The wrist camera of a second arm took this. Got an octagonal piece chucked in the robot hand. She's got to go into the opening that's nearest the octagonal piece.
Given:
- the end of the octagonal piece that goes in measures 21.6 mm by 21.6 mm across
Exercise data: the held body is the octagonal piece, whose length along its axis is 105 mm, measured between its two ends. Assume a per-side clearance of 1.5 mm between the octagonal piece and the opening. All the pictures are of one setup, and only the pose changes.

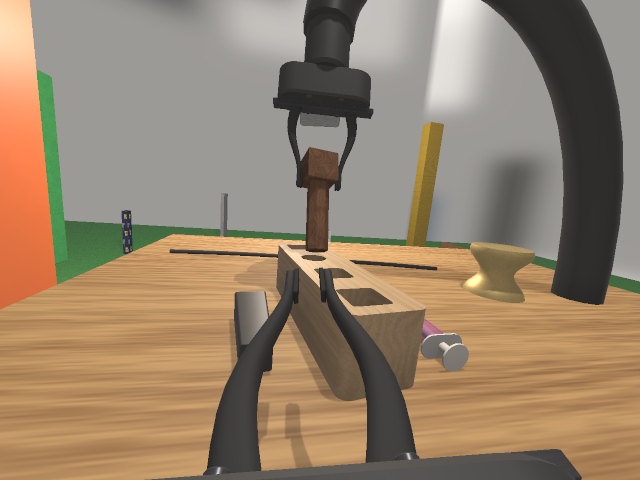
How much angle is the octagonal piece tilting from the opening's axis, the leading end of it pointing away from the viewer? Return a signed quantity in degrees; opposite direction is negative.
-21

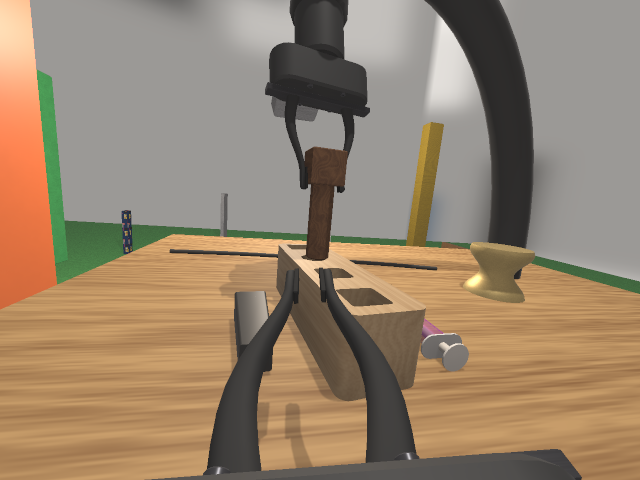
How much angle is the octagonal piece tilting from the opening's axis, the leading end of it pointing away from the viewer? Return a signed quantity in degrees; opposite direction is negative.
0

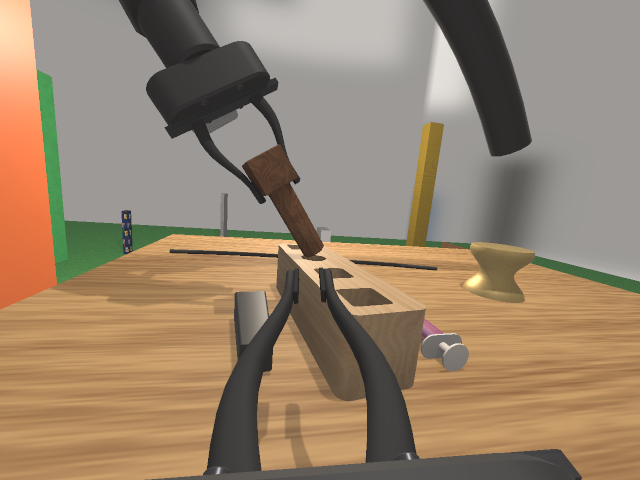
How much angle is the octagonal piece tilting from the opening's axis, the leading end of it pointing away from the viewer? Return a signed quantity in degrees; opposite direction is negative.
12

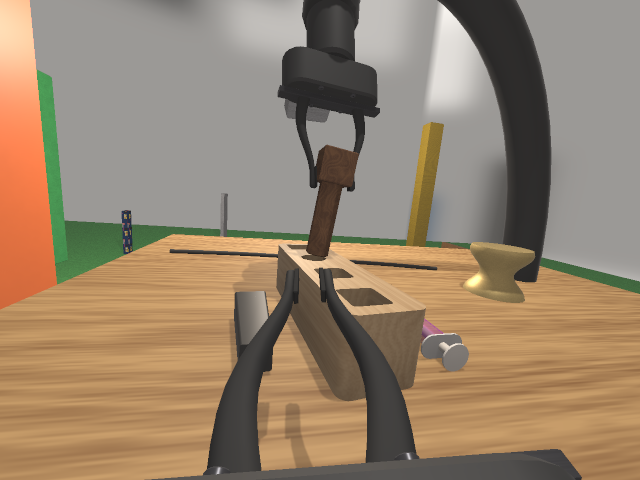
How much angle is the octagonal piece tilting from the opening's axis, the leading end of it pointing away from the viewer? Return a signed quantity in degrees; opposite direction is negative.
-3
